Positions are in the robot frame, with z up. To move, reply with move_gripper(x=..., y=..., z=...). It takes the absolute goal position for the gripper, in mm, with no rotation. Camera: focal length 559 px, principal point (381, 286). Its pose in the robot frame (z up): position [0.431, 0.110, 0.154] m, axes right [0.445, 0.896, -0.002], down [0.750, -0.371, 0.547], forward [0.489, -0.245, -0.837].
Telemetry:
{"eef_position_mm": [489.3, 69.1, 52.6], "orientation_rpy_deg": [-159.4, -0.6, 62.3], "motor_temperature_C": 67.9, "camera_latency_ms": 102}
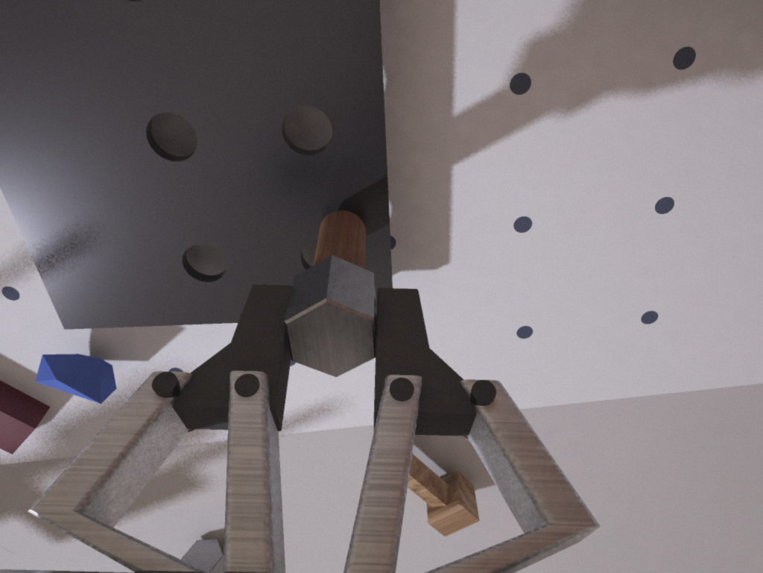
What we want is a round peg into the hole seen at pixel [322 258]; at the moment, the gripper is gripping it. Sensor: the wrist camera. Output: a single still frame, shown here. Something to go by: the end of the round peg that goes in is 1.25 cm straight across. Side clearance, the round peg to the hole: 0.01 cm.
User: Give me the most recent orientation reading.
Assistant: [-159.4, -0.6, 62.3]
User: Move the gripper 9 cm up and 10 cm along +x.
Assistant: move_gripper(x=589.3, y=69.1, z=142.6)
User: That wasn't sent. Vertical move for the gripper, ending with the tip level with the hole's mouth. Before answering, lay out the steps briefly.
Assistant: Now at [489.3, 69.1, 52.6]
Move by [0.0, 0.0, -2.2]
x: 489.3 + 0.0 = 489.3
y: 69.1 + 0.0 = 69.1
z: 52.6 - 2.2 = 50.4
Answer: move_gripper(x=489.3, y=69.1, z=50.4)
